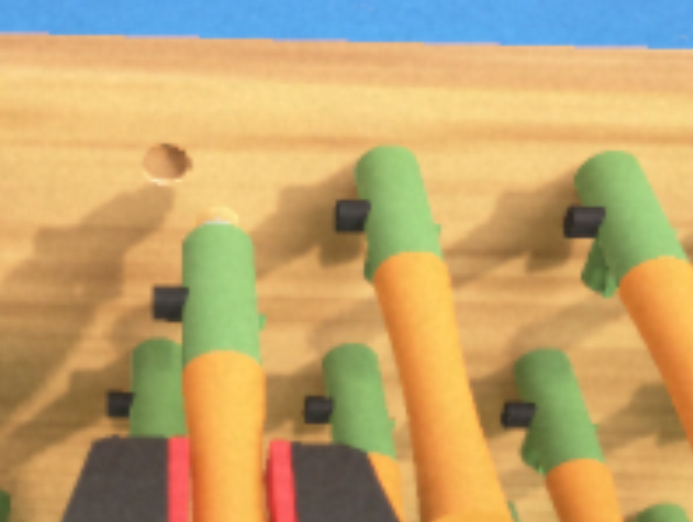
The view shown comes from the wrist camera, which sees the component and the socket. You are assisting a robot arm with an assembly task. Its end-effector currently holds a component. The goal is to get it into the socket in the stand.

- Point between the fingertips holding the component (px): [226, 453]
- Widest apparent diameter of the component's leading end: 38 px
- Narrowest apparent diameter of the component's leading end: 28 px
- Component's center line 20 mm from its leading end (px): [221, 350]
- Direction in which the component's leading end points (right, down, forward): [0.02, -0.63, 0.77]
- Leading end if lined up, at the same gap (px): [165, 225]
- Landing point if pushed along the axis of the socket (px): [213, 157]

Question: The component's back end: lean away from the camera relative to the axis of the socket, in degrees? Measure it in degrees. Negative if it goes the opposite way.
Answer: 0

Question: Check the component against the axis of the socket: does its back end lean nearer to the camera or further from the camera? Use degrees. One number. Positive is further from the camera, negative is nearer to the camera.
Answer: 0

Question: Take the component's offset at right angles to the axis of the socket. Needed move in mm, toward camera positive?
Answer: -0.9 mm

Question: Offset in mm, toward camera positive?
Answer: 0.9 mm

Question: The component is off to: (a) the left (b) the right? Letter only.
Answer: b

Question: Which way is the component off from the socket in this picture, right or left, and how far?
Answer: Right, 5.7 mm

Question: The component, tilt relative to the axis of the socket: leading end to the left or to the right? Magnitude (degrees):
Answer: 0 deg
